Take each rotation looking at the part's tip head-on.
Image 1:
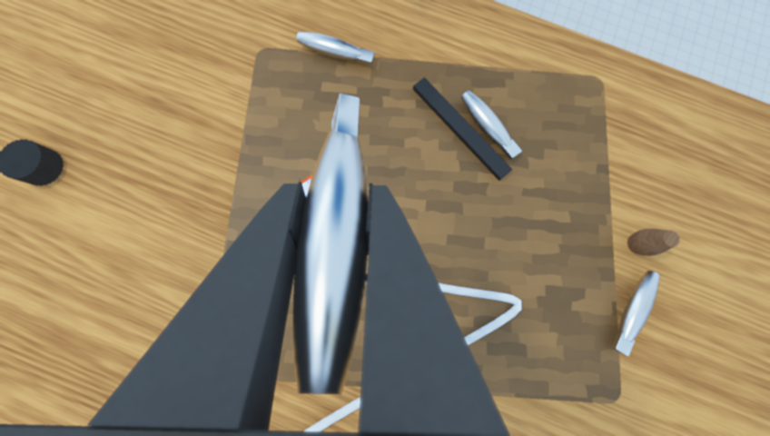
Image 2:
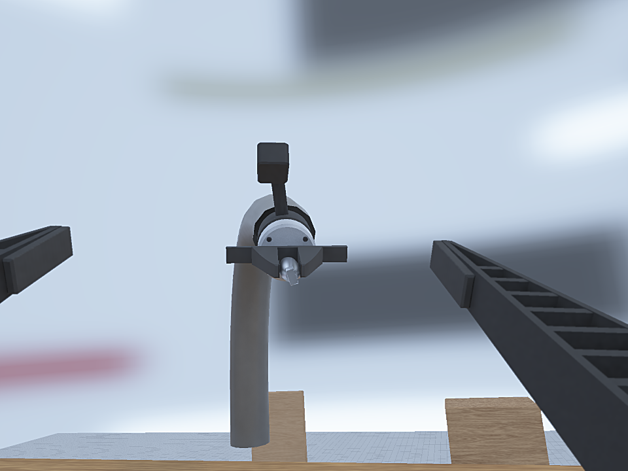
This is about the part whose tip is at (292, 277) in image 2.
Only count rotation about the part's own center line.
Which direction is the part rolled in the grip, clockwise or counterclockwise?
counterclockwise
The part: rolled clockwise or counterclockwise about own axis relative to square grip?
counterclockwise
